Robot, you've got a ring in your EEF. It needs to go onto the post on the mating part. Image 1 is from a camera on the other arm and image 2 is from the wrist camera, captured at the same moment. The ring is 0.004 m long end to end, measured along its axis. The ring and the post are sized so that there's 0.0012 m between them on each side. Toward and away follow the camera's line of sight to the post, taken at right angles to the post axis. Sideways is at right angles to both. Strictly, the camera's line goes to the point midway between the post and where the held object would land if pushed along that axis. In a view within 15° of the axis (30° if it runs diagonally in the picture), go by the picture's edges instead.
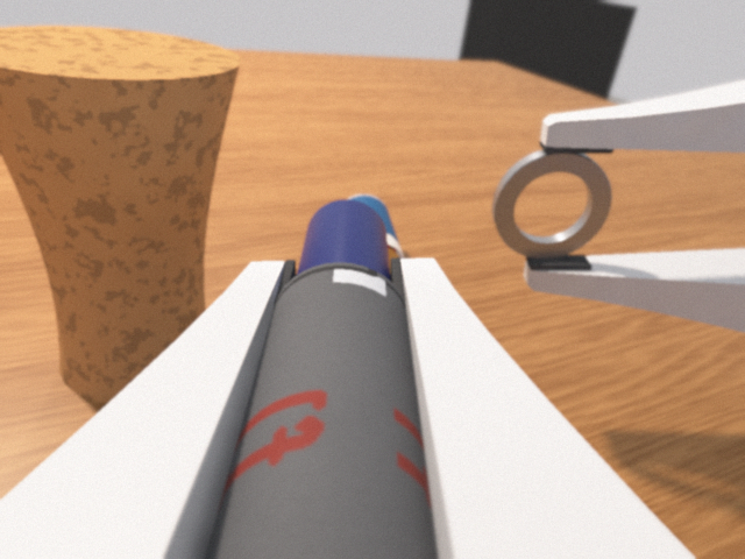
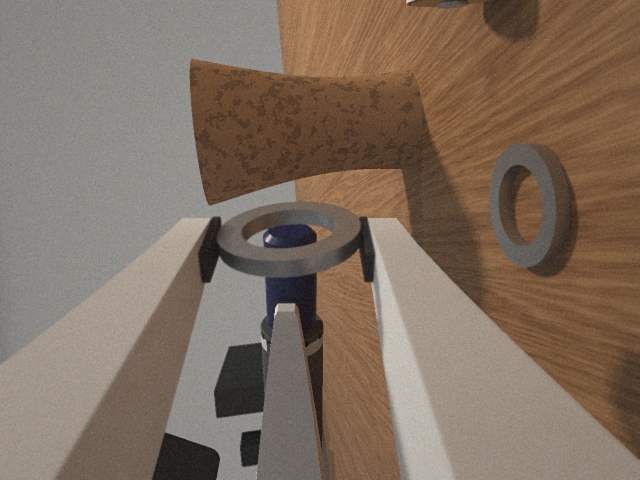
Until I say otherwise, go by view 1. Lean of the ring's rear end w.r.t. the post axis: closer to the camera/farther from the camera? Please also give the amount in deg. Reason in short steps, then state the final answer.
Leading end at (553, 209)
10 mm back along its center line: (543, 195)
If it were straight, that would be at (543, 197)
The difference has a component of 1.9 px closer to the camera
At about 3.01 px/mm, that's 1.9 / 3.01 = 0.6 mm
Its rear end leans asin(0.6 / 10) = 3° that way, so its leading end points farther from the camera
So: Closer, 3°
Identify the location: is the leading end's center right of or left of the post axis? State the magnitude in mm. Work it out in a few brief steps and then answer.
Leading end at (553, 209), post at (346, 234)
Gap along the axis ≈ 22.8 mm
Pushed straight on, it lands at (579, 241)
Its miss has a component of 214.4 px right
Scale that way ≈ 4.05 px/mm
Offset = 214.4 / 4.05 = 52.9 mm
So: Right, 52.9 mm
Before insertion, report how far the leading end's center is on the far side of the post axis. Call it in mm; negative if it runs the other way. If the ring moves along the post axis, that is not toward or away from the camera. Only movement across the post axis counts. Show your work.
View 1: leading end at (553, 209), post at (346, 234)
View 2: leading end at (290, 242), post at (289, 230)
Let g be the gap along the axis, d the offset away from view 1's camera, and s the offset to the right in view 1
s ≈ 53.0 mm
In view 1 it looks 11.4 mm out along the axis: 0.4 g - 0.81 d + 0.43 s = 11.4
In view 2 it looks -3.0 mm out along the axis: 0.91 g - 0.17 d - 0.37 s = -3.0
Solving: g = 23.0 mm, d = 25.4 mm
So: 25.4
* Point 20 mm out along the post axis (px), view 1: (348, 206)
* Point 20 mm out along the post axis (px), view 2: (288, 177)
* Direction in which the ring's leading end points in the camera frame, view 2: [0.06, 0.90, 0.43]
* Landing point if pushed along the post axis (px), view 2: (292, 323)
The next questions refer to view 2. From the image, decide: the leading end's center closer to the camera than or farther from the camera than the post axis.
Closer
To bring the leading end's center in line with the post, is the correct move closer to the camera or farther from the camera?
Farther
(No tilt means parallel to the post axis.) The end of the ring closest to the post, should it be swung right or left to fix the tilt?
It should be swung left.
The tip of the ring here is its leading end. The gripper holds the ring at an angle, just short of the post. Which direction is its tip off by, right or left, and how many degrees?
Right, 4 degrees
